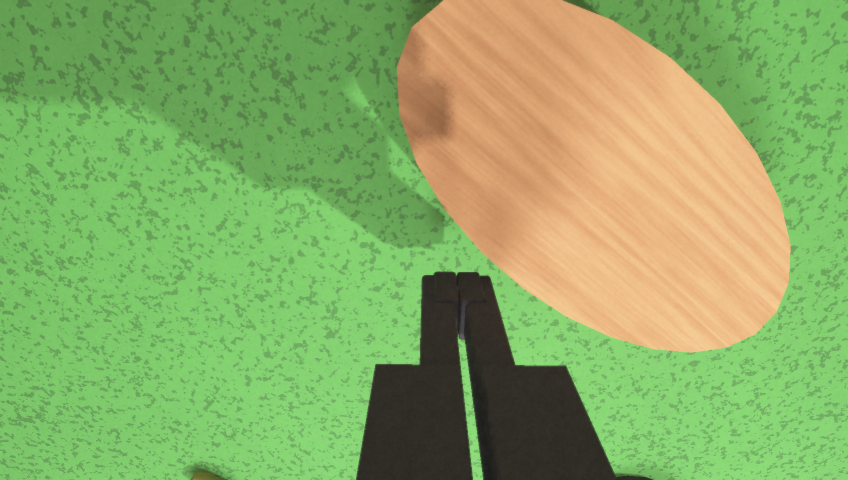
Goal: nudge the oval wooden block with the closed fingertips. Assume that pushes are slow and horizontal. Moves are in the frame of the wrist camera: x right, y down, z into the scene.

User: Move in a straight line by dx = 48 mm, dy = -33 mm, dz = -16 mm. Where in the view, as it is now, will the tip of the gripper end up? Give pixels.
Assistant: [600, 199]

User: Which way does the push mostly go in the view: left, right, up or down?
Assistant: right

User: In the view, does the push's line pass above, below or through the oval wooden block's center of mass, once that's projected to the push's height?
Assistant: Through it

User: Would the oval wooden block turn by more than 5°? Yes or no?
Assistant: No

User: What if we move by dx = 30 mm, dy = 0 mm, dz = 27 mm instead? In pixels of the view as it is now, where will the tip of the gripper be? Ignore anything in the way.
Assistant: [516, 282]

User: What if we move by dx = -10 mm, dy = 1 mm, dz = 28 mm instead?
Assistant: [429, 285]

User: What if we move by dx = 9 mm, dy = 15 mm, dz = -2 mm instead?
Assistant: [479, 331]

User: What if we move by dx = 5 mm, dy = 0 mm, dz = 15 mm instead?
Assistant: [465, 286]

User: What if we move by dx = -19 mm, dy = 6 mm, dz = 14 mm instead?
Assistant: [406, 301]

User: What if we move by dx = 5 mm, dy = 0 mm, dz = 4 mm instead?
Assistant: [468, 289]

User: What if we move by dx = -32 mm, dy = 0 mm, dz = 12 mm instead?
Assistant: [375, 286]
